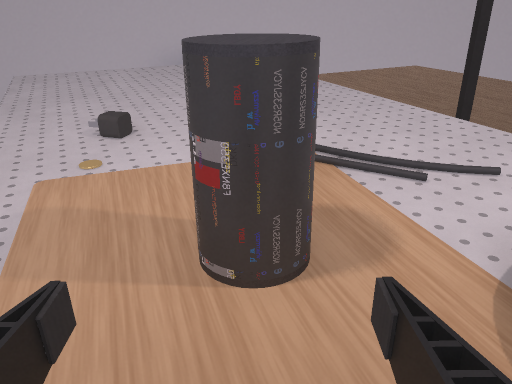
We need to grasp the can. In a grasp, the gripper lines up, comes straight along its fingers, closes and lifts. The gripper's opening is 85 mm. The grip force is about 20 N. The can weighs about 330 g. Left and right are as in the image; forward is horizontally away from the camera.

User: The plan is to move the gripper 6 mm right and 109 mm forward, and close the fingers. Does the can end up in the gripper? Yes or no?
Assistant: Yes

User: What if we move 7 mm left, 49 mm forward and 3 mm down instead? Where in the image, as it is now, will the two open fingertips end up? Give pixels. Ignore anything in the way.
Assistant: (104, 227) and (321, 224)

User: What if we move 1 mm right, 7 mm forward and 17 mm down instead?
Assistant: (94, 332) and (365, 328)
